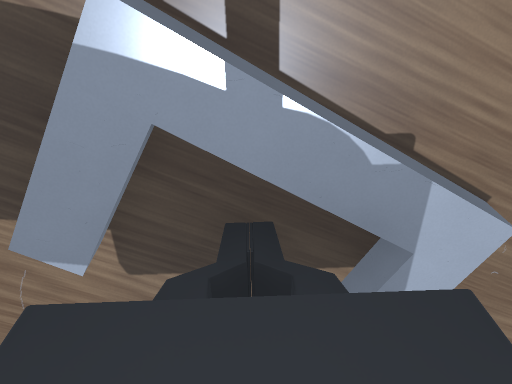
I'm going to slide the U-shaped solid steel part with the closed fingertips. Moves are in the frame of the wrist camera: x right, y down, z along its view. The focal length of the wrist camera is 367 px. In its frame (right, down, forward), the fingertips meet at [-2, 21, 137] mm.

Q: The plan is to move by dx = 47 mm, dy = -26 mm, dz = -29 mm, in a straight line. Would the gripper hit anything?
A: Yes

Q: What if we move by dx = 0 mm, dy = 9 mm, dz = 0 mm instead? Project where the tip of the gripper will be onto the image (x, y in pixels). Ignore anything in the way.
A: [249, 271]

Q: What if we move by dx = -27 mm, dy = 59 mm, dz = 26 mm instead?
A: [190, 370]

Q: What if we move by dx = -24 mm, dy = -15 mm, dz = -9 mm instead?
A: [181, 207]

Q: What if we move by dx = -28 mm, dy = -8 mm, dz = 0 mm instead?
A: [175, 225]
